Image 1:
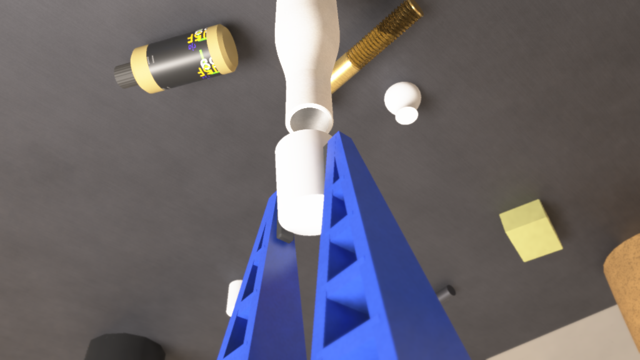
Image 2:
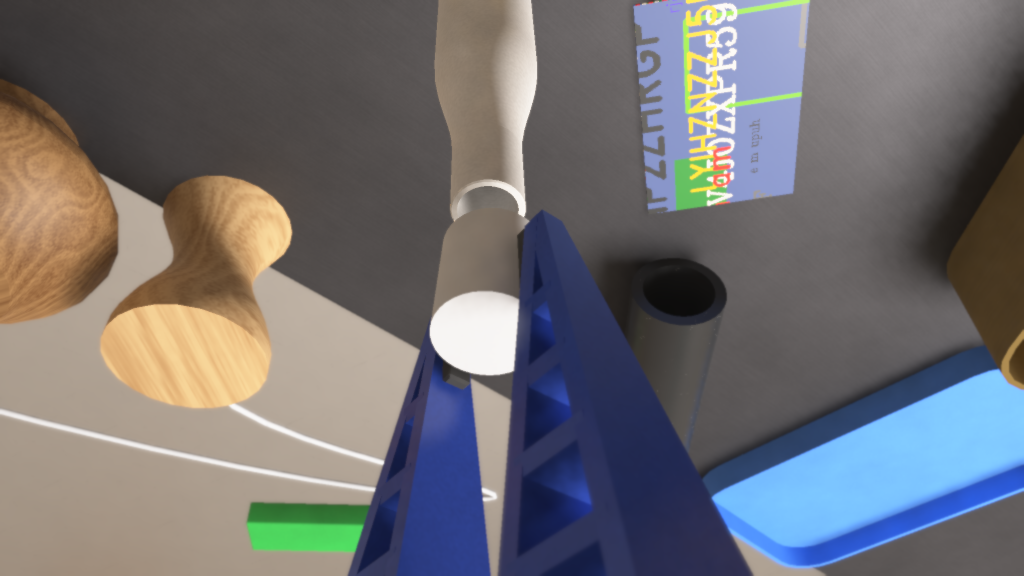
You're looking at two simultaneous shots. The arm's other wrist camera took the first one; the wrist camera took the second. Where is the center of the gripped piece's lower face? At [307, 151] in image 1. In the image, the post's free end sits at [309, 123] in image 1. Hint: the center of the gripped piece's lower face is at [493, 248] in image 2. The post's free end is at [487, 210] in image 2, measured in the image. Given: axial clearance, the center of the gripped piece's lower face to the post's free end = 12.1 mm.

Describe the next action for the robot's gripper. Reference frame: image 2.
Tilt the gripped piece's back end 3° right and 6° farther from the camera, pivoting on its leading end. Shift the gripped piece 0.9 mm left and 0.8 mm farther from the camera. Then push it straight on.
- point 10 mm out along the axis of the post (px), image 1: [310, 144]
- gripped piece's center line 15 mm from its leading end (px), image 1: [310, 190]
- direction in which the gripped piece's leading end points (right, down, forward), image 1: [-0.09, -0.77, 0.63]
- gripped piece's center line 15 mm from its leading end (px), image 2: [489, 300]
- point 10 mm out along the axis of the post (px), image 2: [488, 244]
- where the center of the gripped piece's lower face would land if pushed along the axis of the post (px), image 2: [492, 207]
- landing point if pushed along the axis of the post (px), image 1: [306, 125]

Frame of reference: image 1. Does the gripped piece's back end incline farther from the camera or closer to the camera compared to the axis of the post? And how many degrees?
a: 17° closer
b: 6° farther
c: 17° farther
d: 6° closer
b

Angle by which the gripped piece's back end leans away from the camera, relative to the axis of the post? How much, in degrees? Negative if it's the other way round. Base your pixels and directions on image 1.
+6
